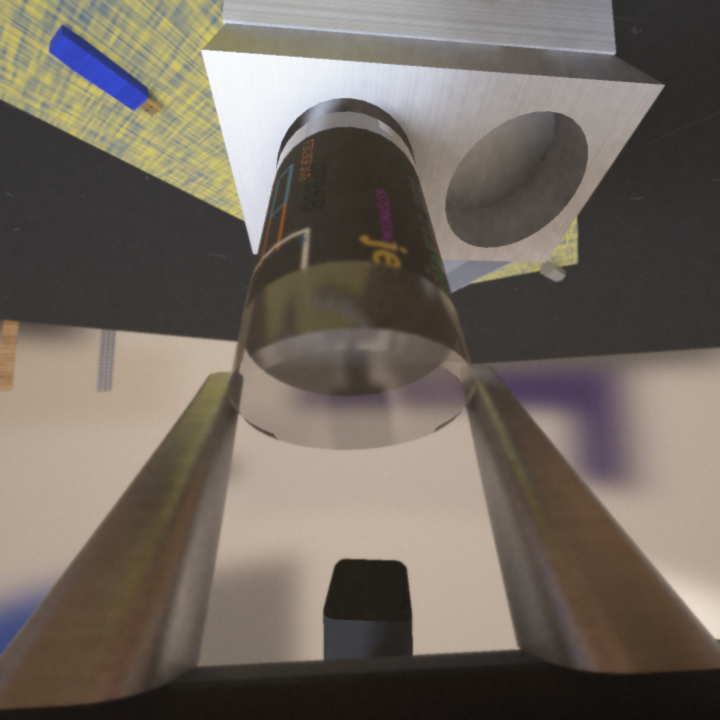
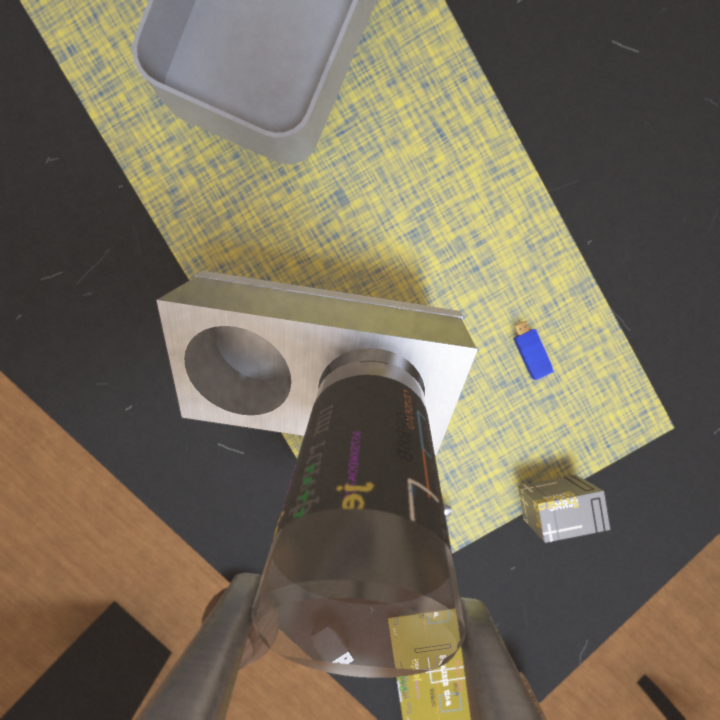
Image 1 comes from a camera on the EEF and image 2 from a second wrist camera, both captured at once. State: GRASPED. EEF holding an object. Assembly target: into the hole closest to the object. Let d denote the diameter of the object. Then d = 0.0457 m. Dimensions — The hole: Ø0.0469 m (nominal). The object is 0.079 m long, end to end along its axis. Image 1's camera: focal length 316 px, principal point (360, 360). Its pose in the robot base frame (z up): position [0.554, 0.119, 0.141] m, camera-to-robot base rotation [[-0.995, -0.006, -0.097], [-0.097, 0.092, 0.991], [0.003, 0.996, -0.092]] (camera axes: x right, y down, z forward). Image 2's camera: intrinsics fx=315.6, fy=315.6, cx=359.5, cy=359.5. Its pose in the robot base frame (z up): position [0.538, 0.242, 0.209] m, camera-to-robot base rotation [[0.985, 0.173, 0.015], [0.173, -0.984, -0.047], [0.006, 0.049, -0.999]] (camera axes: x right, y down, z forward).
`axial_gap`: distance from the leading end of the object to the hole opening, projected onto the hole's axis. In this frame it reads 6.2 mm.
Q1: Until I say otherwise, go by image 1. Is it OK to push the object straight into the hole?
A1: Yes. It's lined up and straight, so slide it straight in.
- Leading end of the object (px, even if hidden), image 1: (347, 193)
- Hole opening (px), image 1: (346, 183)
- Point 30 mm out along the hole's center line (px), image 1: (348, 237)
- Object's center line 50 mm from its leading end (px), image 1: (350, 303)
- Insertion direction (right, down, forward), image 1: [-0.04, -0.83, 0.56]
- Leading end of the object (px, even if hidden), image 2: (370, 403)
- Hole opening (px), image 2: (371, 394)
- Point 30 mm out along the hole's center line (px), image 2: (367, 446)
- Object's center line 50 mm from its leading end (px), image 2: (363, 514)
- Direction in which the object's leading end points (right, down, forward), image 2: [0.07, -0.52, 0.85]
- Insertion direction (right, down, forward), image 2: [0.07, -0.52, 0.85]
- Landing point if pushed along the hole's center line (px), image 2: (371, 394)
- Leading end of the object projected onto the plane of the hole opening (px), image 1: (346, 183)
